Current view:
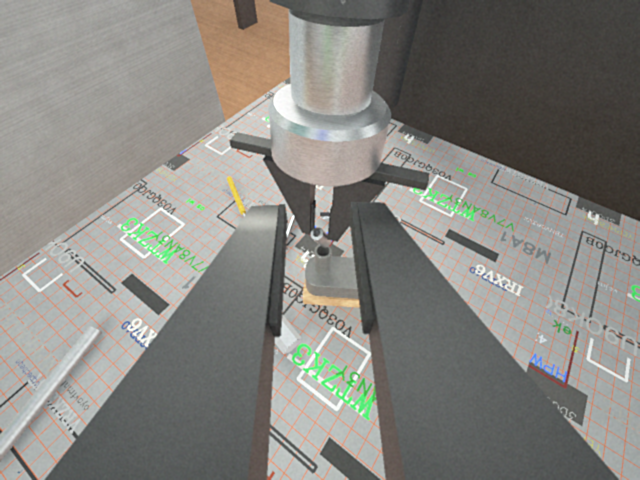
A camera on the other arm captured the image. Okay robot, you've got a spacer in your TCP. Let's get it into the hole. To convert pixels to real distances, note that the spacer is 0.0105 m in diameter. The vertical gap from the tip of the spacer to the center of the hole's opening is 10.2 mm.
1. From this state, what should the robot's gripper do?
Swing the spacer's tail end 22° to the right and 12° away from the viewer, pivoting on its bottom. Move the spacer 1.6 mm to the left and 2.8 mm toward the viewer. Then guide it straight in.

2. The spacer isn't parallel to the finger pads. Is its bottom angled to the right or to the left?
Right

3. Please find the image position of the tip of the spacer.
[325, 241]

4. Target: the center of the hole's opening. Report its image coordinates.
[323, 250]

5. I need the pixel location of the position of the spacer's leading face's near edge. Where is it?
[325, 247]

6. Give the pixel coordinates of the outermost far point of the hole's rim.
[323, 245]

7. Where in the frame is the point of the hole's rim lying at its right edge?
[329, 251]

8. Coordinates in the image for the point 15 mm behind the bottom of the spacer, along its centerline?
[318, 234]

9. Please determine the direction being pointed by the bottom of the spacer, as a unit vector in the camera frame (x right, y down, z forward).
[0.37, 0.34, 0.86]

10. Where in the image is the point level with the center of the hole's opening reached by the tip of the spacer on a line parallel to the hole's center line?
[325, 248]
